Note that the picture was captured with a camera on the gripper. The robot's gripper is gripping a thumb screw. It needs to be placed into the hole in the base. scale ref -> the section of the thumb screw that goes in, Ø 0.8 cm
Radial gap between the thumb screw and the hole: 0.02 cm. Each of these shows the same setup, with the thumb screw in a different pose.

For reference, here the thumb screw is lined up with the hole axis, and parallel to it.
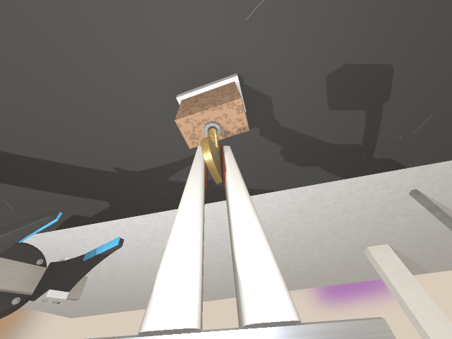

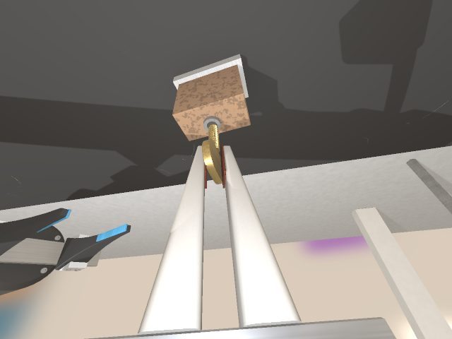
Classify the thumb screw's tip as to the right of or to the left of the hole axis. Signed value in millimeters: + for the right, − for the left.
1

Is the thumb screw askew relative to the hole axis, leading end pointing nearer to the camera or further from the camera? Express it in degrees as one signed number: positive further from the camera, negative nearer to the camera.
4

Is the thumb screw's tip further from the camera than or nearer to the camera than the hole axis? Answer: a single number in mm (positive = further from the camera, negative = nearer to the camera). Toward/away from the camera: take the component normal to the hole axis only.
1

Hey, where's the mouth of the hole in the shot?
(212, 125)

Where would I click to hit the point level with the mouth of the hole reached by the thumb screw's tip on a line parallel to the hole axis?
(213, 127)

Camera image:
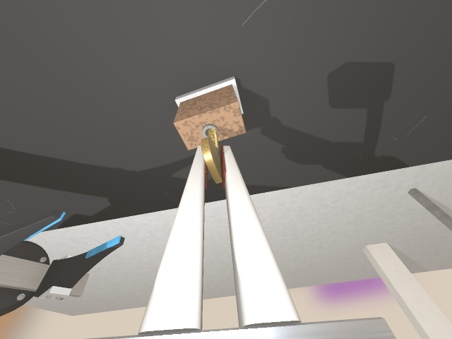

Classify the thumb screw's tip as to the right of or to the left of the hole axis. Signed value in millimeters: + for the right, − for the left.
2

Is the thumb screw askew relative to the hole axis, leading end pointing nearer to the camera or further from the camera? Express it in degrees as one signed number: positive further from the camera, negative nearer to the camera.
0

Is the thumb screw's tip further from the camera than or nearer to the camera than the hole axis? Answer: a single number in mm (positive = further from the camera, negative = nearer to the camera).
-4

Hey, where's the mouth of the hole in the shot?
(210, 132)

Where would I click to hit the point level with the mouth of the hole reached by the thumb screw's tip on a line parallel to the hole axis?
(212, 128)

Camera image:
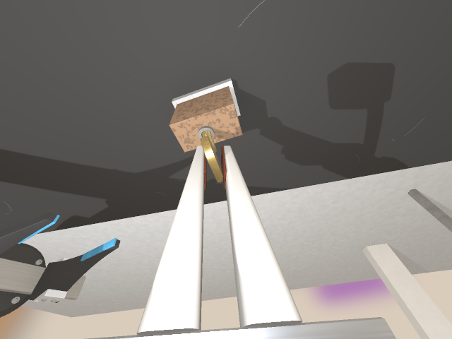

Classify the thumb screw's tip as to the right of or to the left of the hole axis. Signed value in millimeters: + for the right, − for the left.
0

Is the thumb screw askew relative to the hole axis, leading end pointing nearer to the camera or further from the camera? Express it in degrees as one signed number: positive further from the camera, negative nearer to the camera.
5

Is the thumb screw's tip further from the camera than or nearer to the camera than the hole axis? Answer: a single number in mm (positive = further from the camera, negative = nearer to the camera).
-3

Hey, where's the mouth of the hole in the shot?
(206, 135)

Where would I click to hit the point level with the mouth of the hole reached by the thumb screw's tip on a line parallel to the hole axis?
(206, 131)

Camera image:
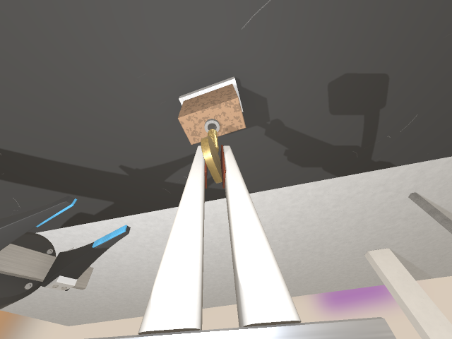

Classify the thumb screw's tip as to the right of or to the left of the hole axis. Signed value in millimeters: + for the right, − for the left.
0

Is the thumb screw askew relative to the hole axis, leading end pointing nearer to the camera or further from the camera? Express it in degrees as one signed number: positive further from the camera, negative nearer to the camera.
0

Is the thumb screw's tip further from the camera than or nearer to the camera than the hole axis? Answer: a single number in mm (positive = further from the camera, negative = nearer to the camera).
-3

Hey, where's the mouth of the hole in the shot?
(212, 127)

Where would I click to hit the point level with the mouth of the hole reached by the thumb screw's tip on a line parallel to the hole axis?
(212, 123)

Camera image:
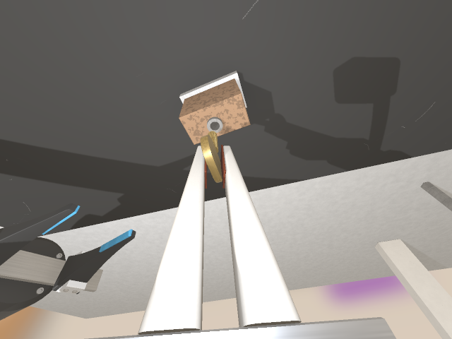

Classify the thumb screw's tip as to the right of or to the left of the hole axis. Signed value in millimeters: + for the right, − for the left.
-3

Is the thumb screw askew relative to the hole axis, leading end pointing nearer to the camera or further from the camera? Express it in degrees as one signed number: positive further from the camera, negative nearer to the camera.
6

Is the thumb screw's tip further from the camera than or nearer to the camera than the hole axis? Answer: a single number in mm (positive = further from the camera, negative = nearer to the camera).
2

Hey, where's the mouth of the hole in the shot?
(214, 126)

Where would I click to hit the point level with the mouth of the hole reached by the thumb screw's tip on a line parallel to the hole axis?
(212, 128)

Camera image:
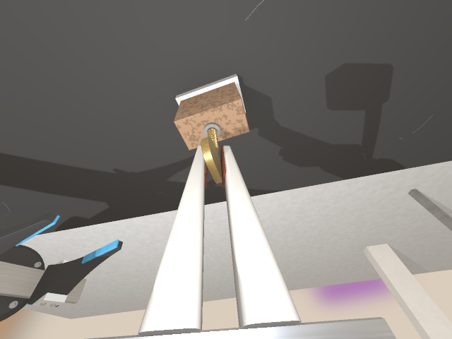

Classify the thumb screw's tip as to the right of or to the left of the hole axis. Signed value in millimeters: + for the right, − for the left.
0

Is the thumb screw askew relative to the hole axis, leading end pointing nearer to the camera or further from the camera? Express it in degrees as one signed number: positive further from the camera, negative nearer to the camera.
0

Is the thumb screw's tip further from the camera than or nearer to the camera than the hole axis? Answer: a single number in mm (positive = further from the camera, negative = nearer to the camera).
0

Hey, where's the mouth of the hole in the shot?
(212, 131)

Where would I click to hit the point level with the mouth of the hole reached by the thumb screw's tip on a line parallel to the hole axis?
(212, 131)

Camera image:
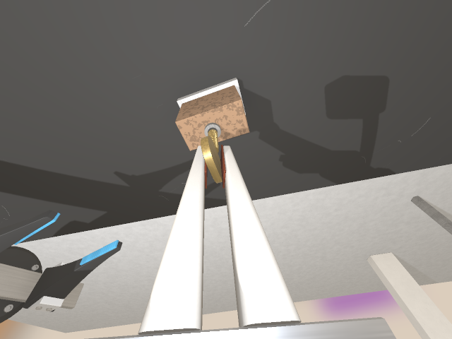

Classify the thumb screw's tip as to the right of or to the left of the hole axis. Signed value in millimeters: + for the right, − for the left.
0

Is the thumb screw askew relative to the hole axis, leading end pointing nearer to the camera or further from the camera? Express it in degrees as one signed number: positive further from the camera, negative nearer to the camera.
0

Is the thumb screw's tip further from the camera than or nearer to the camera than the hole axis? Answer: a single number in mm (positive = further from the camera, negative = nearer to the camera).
0

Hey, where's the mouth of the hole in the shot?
(212, 132)

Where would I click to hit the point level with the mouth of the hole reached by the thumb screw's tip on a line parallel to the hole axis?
(212, 132)
